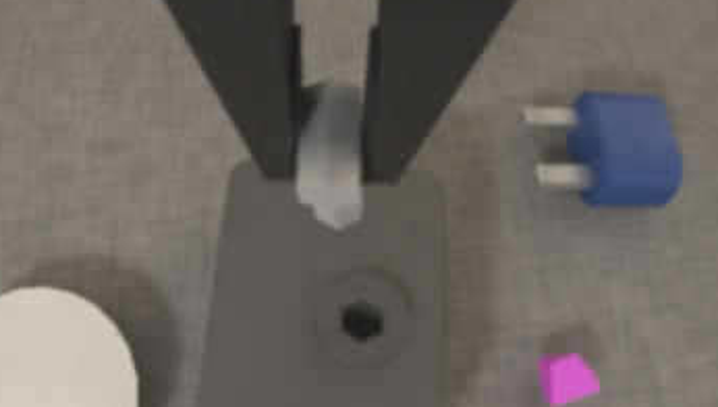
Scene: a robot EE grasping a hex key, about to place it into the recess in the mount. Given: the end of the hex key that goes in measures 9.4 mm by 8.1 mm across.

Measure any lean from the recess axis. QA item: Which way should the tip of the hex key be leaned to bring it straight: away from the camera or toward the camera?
The tip should be leaned 7° toward the camera.

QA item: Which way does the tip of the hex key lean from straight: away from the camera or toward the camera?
The tip leans 7° away from the camera.

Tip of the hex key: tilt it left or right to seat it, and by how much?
Left by 4°

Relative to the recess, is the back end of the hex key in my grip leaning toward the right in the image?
No

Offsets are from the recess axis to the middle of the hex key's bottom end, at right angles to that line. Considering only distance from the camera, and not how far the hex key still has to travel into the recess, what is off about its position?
It is too far from the camera

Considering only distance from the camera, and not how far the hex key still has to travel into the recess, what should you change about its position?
Move it closer to the camera

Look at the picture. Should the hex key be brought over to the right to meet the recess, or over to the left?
right

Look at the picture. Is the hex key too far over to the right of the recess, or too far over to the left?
left

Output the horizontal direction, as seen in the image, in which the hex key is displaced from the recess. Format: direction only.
left
